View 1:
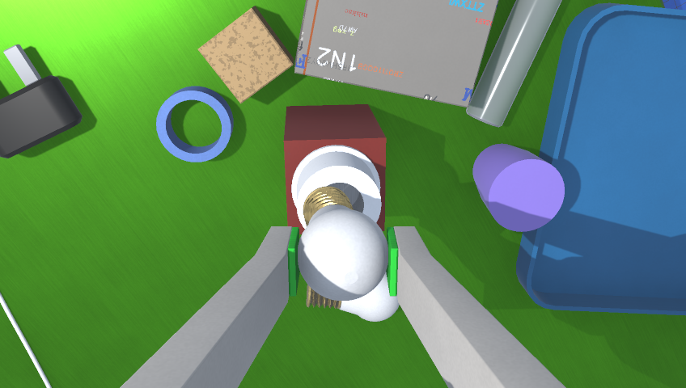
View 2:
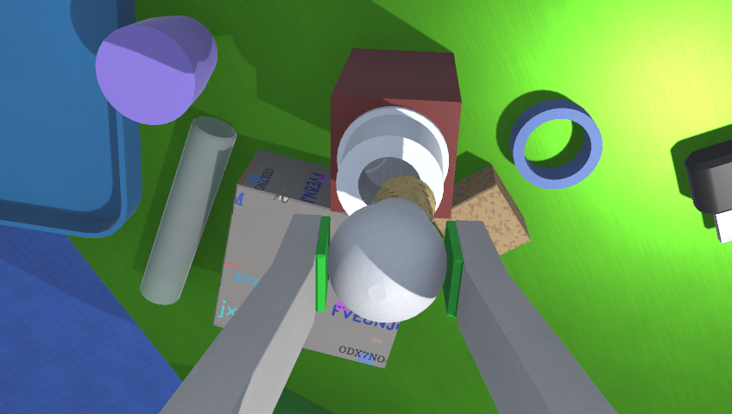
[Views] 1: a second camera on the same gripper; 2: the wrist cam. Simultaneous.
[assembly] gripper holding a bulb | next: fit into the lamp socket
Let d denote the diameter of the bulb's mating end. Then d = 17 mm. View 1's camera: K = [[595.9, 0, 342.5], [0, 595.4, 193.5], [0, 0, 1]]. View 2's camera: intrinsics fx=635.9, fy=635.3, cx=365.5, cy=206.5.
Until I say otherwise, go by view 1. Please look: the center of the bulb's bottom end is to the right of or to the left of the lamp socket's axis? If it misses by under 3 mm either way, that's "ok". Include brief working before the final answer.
Leading end at [326, 207], lamp socket at [339, 206]
Gap along the axis ≈ 5.7 mm
Pushed straight in, it lands at [325, 201]
Its miss has a component of 12.8 px to the left
Scale that way ≈ 2.78 px/mm
Offset = 12.8 / 2.78 = 4.6 mm
=> left
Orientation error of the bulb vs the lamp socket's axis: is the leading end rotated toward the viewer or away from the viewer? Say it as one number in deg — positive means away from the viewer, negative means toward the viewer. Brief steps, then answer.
If it were straight, the bulb would be seen about 22° from end-on
It's seen about 25° from end-on
Its rear end leans 25 - 22 = 3° away from the viewer, so its leading end points toward the viewer
=> -3
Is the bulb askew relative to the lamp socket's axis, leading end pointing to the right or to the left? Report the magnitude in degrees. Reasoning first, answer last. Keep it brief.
Leading end at [326, 207]
30 mm back along its center line: [340, 247]
If it were straight, that would be at [330, 243]
The difference has a component of 9.0 px to the right
At about 3.3 px/mm, that's 9.0 / 3.3 = 2.7 mm
Its rear end leans asin(2.7 / 30) = 5° that way, so its leading end points to the left
=> left, 5°
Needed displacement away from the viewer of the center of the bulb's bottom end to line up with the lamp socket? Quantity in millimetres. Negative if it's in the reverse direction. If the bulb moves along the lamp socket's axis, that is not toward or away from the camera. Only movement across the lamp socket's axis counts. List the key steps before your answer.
View 1: leading end at [326, 207], lamp socket at [339, 206]
View 2: leading end at [405, 202], lamp socket at [389, 186]
Let g be the gap along the axis, d the offset away from view 1's camera, and s the offset to the right in view 1
s ≈ -4.6 mm
In view 1 it looks -0.3 mm out along the axis: 0.37 g + 0.93 d + 0.03 s = -0.3
In view 2 it looks 3.8 mm out along the axis: 0.42 g - 0.89 d + 0.17 s = 3.8
Solving: g = 5.7 mm, d = -2.4 mm
=> 2.4
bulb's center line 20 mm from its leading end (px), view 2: [395, 233]
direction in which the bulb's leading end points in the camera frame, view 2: [0.18, -0.40, 0.90]
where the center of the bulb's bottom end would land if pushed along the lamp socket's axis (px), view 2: [406, 193]
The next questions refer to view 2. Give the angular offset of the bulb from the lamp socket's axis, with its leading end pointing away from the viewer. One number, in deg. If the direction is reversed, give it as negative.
2
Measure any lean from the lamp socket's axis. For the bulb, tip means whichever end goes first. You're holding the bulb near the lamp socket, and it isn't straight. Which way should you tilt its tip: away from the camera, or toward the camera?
toward
